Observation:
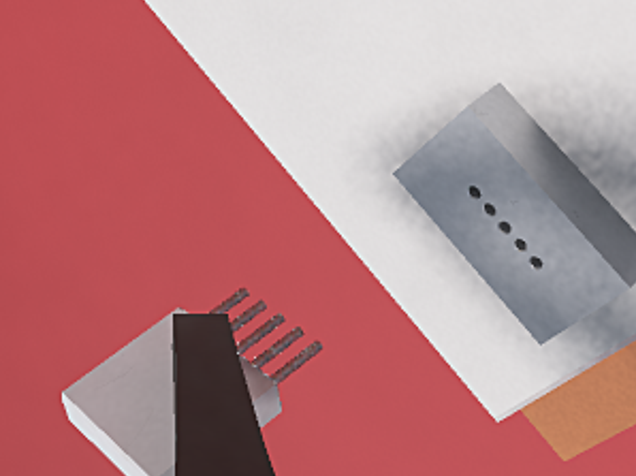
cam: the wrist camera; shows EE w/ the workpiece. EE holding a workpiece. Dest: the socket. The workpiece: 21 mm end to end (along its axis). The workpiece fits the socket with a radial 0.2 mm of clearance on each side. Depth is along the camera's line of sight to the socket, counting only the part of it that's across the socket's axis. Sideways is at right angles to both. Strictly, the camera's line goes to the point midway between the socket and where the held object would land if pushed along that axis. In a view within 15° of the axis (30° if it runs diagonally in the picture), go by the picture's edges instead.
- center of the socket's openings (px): (504, 227)
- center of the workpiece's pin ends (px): (281, 317)
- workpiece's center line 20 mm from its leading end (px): (113, 445)
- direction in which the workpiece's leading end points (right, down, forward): [0.78, -0.47, 0.42]
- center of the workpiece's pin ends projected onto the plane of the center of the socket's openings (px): (484, 152)

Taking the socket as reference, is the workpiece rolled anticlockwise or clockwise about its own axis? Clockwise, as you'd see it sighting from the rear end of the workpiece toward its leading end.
anticlockwise

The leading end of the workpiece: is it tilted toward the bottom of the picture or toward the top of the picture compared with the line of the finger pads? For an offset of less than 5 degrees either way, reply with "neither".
up

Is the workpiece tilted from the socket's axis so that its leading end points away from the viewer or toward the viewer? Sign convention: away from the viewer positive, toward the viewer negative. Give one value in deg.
-16.5

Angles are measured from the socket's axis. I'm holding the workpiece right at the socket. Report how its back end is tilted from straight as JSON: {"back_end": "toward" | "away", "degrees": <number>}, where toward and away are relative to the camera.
{"back_end": "away", "degrees": 16.5}
